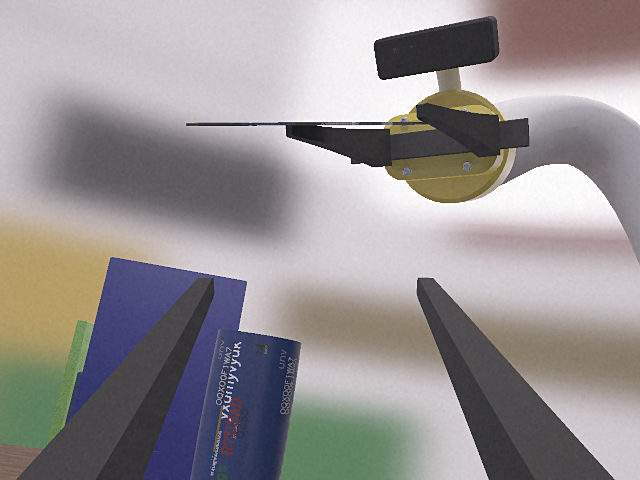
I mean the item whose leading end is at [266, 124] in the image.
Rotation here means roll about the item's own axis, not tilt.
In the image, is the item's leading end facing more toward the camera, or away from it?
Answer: Toward

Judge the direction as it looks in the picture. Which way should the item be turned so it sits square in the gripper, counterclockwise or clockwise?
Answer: Counterclockwise

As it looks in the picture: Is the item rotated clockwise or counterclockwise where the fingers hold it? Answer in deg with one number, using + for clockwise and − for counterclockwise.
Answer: 6.9

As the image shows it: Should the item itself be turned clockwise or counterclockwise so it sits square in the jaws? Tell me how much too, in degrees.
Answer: Counterclockwise, 6.9 deg
